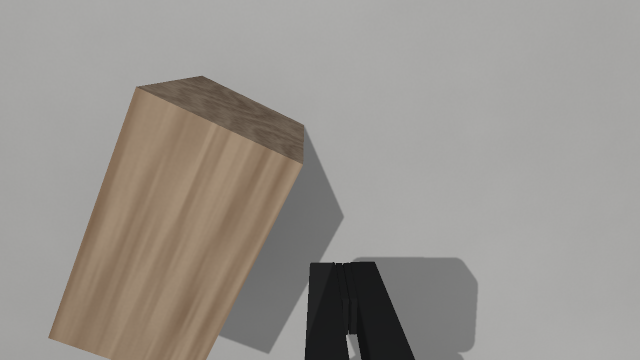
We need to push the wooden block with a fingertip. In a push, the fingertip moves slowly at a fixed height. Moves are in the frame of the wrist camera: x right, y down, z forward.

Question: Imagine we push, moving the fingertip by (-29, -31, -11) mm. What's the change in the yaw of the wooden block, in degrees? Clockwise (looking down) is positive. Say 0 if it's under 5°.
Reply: -35
